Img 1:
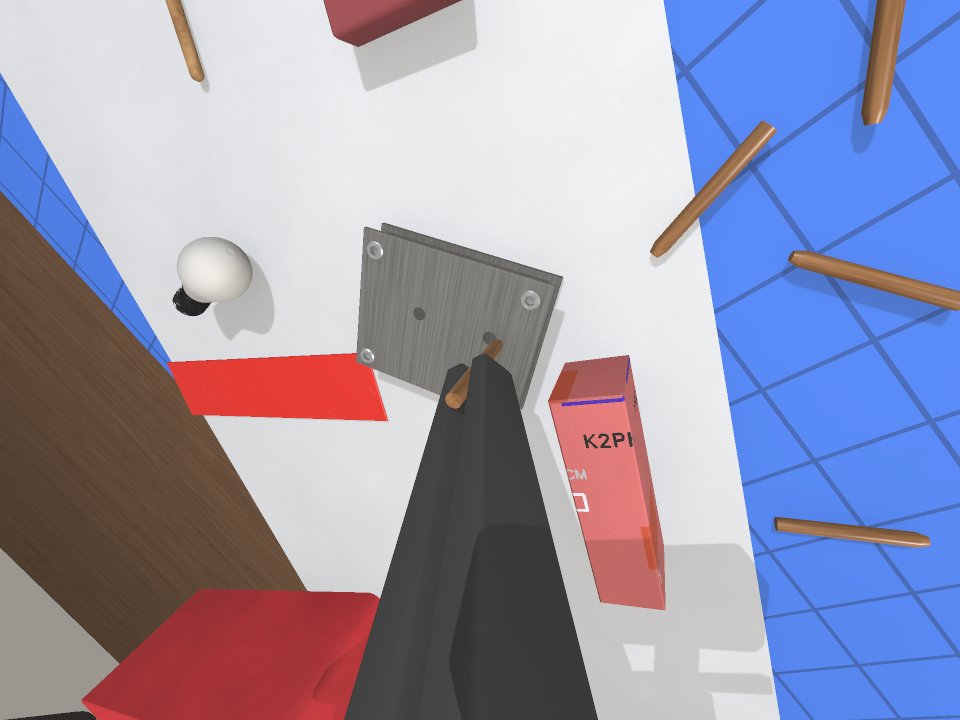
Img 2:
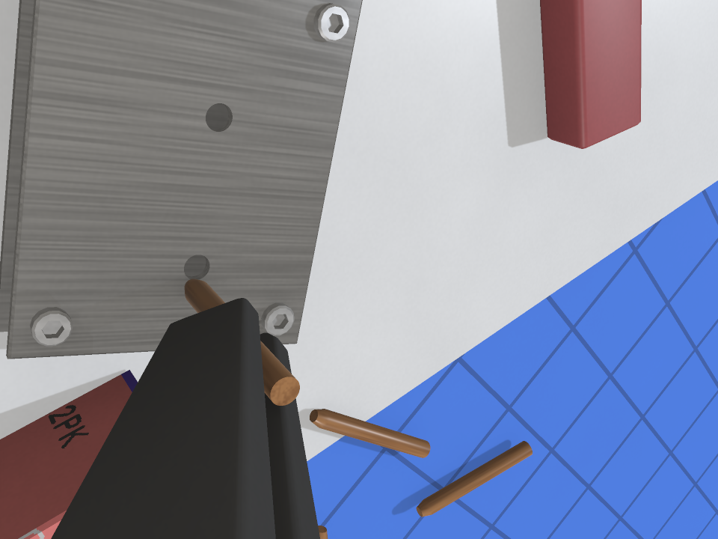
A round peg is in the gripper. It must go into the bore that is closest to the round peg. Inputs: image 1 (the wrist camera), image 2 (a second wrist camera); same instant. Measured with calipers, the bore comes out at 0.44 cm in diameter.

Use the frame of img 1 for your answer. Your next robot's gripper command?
Shift the round peg 3.0 mm left and 1.0 mm up in the image. Then push it straight in.
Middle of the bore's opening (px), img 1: (489, 338)
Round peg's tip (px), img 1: (498, 343)
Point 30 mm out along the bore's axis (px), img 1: (448, 381)
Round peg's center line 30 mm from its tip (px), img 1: (461, 390)
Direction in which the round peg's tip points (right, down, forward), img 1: [0.34, -0.42, 0.84]
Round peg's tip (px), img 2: (192, 286)
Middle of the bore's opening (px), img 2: (196, 267)
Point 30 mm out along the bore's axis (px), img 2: (278, 345)
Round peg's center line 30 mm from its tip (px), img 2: (268, 372)
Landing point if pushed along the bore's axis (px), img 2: (191, 286)
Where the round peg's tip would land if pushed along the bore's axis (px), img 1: (498, 343)
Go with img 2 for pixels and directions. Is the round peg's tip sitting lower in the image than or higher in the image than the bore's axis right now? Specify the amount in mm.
Lower, 3.0 mm
